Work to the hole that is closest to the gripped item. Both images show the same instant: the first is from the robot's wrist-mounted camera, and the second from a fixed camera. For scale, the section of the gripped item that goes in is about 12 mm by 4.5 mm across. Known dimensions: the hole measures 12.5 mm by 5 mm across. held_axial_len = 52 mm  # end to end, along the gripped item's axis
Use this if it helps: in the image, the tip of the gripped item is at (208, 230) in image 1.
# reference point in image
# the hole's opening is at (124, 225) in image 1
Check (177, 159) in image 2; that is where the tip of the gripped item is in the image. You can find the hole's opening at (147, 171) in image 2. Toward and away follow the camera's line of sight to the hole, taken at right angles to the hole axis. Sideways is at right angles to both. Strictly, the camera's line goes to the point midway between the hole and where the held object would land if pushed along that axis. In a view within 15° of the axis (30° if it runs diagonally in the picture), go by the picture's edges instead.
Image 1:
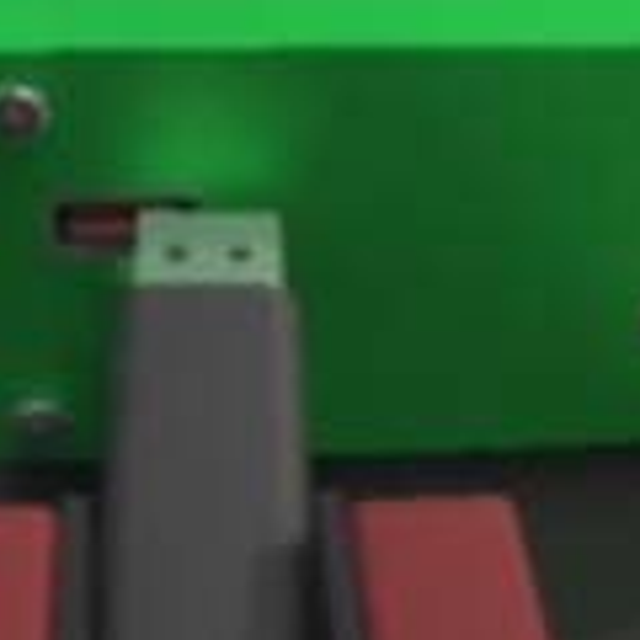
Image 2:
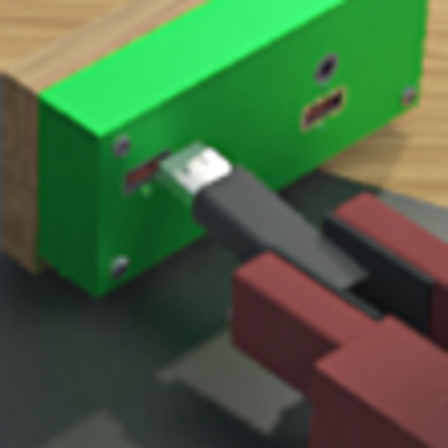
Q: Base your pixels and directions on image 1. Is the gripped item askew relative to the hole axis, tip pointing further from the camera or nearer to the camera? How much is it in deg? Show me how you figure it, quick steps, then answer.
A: If it were straight, the gripped item would be seen about 34° from end-on
It's seen about 41° from end-on
Its tail end leans 41 - 34 = 7° further from the camera, so its tip points nearer to the camera
So: Nearer, 7°
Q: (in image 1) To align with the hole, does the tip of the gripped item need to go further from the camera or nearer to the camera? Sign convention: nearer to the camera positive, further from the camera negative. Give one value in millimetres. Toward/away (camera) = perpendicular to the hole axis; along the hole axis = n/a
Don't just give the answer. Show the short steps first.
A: Image 1: tip at (208, 230), hole at (124, 225)
Image 2: tip at (177, 159), hole at (147, 171)
Let g be the gap along the axis, d the offset away from image 1's camera, and s the offset to the right in image 1
s ≈ 7.3 mm
In image 1 it looks 0.3 mm out along the axis: 0.55 g + 0.83 d - 0.04 s = 0.3
In image 2 it looks 4.1 mm out along the axis: 0.83 g + 0.41 d + 0.37 s = 4.1
Solving: g = 2.0 mm, d = -0.6 mm
So: -0.6
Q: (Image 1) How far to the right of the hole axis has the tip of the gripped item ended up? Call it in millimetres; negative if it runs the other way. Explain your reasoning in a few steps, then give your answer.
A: Tip at (208, 230), hole at (124, 225)
Gap along the axis ≈ 2.0 mm
Pushed straight in, it lands at (207, 218)
Its miss has a component of 83.0 px to the right
Scale that way ≈ 11.32 px/mm
Offset = 83.0 / 11.32 = 7.3 mm
So: 7.3
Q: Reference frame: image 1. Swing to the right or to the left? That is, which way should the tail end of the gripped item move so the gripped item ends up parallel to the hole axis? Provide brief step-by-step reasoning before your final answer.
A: Tip at (208, 230)
30 mm back along its center line: (204, 500)
If it were straight, that would be at (222, 466)
The difference has a component of 17.6 px to the left
At about 14.05 px/mm, that's 17.6 / 14.05 = 1.3 mm
Its tail end leans asin(1.3 / 30) = 2° that way, so its tip points to the right
So: Right
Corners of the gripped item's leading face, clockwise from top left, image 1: (139, 209), (278, 211), (276, 250), (140, 248)
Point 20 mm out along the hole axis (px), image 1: (121, 368)
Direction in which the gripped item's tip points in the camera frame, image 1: [0.03, -0.61, 0.79]
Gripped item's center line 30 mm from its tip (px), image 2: (271, 240)
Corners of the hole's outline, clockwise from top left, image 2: (126, 174), (168, 150), (167, 168), (126, 192)
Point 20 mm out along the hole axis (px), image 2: (212, 215)
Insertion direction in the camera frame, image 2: [-0.62, -0.43, 0.66]
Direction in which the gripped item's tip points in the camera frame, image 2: [-0.58, -0.54, 0.60]
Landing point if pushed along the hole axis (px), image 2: (171, 155)
